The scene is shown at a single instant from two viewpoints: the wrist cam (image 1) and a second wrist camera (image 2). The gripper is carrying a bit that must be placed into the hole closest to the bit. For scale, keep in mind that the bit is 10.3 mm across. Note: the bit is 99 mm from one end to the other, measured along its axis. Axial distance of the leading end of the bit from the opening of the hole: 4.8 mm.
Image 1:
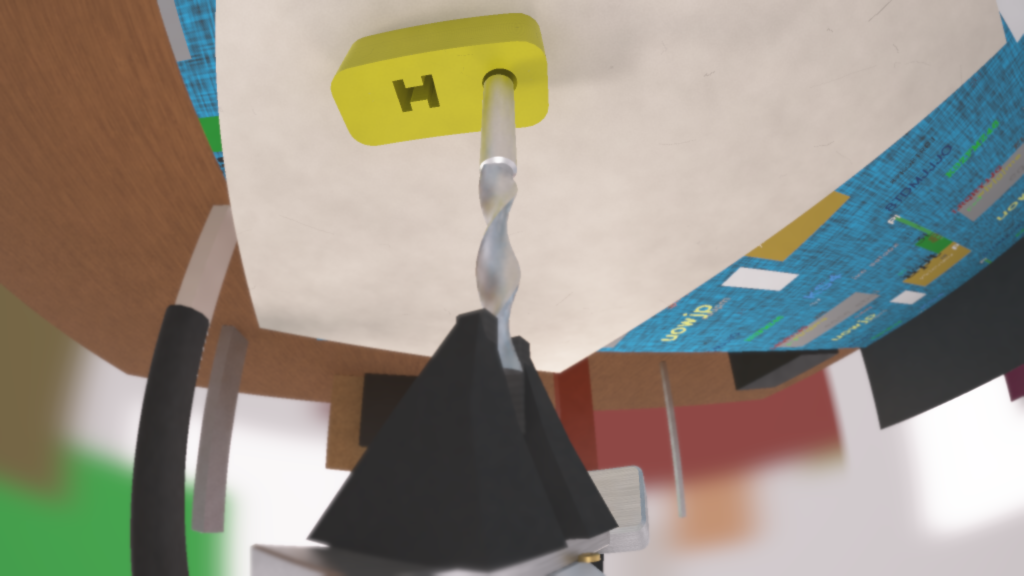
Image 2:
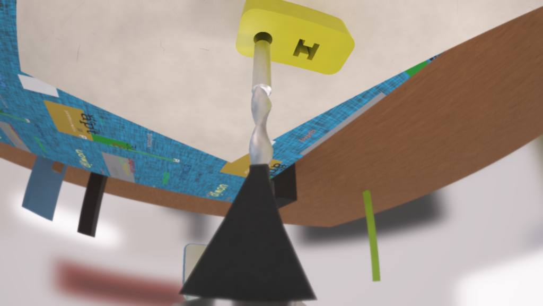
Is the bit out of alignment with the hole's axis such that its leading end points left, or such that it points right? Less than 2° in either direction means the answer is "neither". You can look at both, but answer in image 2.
neither
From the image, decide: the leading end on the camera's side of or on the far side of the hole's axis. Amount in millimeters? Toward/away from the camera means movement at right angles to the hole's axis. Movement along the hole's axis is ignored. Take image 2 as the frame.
2.0 mm to the far side
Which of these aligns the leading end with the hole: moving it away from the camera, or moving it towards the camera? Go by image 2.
Towards
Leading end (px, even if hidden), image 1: [498, 85]
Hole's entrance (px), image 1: [499, 83]
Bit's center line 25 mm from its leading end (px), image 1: [498, 128]
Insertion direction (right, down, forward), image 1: [-0.03, -0.88, 0.48]
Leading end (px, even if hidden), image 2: [262, 45]
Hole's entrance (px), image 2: [262, 39]
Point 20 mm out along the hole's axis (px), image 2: [262, 56]
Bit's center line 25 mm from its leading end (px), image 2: [261, 68]
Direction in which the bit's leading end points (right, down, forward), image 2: [-0.02, -0.88, 0.47]
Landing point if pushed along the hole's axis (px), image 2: [262, 42]
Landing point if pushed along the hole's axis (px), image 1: [498, 78]
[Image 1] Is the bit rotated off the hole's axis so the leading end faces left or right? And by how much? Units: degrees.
1° right
